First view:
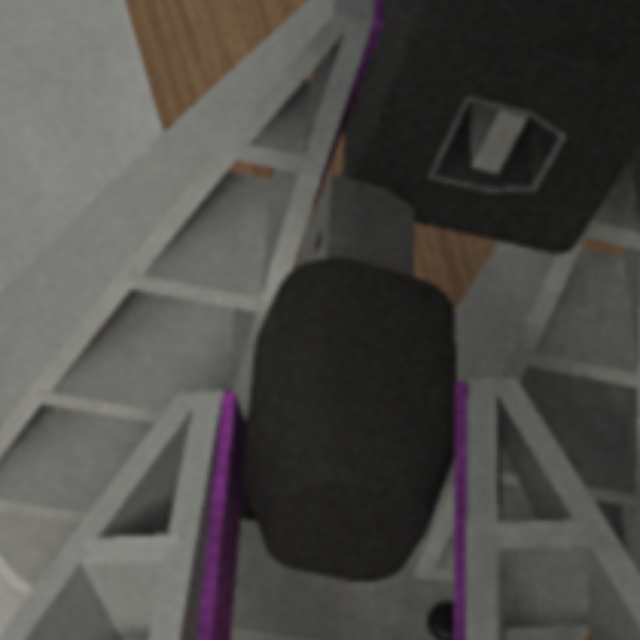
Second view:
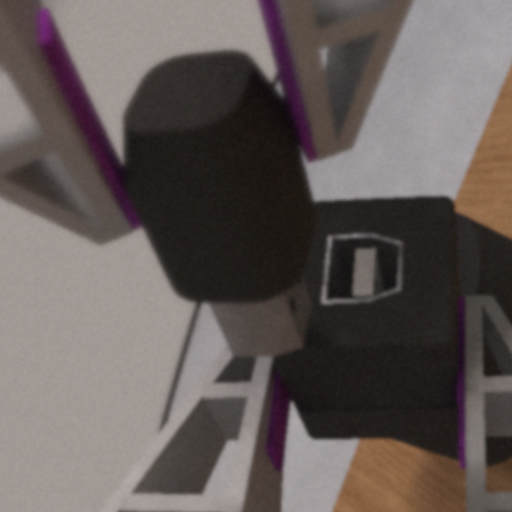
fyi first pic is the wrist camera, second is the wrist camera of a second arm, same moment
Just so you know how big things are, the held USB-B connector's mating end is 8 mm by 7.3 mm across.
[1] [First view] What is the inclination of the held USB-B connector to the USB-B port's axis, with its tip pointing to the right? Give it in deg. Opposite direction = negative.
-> 0
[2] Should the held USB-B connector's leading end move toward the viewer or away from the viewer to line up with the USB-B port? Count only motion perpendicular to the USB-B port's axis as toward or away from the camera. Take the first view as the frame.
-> toward
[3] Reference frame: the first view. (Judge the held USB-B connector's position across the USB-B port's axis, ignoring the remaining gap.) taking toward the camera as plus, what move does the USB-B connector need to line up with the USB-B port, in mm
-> +5.8 mm
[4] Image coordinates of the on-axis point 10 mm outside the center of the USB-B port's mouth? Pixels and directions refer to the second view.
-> [350, 209]
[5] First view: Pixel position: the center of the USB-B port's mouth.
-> [499, 150]
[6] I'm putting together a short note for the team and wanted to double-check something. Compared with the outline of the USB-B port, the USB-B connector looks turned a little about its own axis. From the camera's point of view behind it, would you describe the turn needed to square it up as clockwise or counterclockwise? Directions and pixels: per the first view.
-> Counterclockwise
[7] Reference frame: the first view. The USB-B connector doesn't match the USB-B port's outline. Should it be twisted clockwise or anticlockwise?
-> anticlockwise
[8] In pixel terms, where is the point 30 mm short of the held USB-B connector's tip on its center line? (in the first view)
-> [346, 524]
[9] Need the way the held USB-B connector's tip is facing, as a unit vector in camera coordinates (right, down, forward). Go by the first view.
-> [-0.04, -0.81, 0.59]
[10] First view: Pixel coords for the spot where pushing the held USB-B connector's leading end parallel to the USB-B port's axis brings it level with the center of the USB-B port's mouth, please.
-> [359, 199]
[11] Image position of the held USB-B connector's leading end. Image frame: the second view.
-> [274, 327]
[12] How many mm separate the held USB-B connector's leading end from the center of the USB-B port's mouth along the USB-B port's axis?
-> 2.1 mm
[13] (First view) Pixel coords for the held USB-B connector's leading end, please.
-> [358, 219]
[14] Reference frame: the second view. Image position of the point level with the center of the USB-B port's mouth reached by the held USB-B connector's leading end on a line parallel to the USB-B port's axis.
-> [278, 337]
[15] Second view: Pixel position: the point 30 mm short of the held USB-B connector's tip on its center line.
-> [190, 96]
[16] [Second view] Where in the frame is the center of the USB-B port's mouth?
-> [363, 267]
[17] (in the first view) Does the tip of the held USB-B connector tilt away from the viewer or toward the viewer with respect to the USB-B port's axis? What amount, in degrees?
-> away, 6 degrees
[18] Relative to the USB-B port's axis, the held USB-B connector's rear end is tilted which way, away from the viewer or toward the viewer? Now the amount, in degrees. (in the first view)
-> toward, 6 degrees
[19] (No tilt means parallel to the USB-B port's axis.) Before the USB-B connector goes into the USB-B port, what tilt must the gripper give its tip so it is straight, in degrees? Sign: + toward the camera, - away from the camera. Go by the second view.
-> -6°
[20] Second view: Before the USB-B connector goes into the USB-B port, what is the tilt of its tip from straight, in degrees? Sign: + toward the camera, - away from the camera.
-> +6°
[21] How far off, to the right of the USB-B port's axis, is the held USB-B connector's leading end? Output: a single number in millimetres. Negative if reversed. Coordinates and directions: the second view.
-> -11.1
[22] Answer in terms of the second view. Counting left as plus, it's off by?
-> 11.1 mm
